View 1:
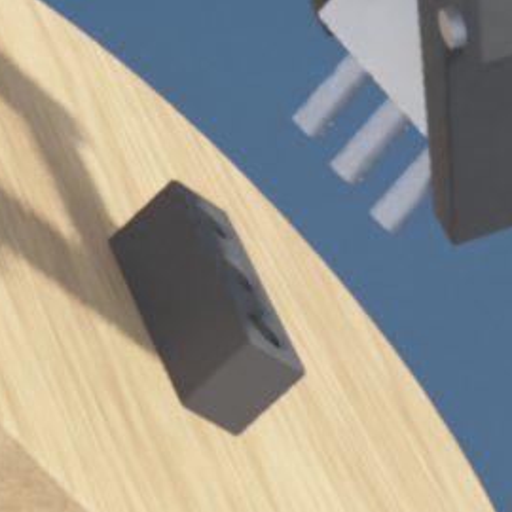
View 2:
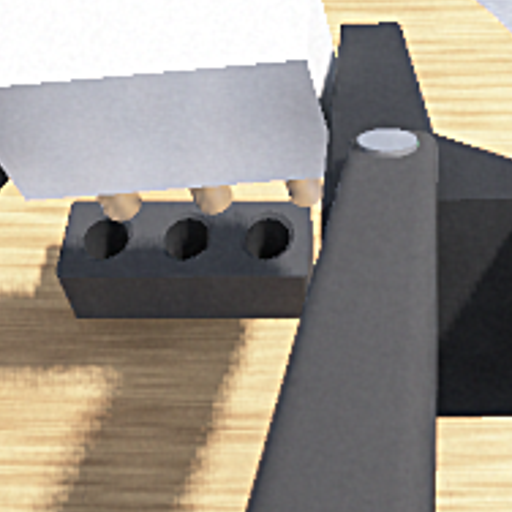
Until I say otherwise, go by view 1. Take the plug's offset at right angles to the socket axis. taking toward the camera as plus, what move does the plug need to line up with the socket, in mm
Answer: -10.7 mm
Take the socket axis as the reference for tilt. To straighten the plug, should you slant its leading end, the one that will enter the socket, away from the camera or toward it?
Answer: away
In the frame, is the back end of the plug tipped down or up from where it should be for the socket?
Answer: up
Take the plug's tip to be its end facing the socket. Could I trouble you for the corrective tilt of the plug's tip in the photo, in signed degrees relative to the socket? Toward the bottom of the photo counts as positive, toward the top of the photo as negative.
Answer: -5.4°
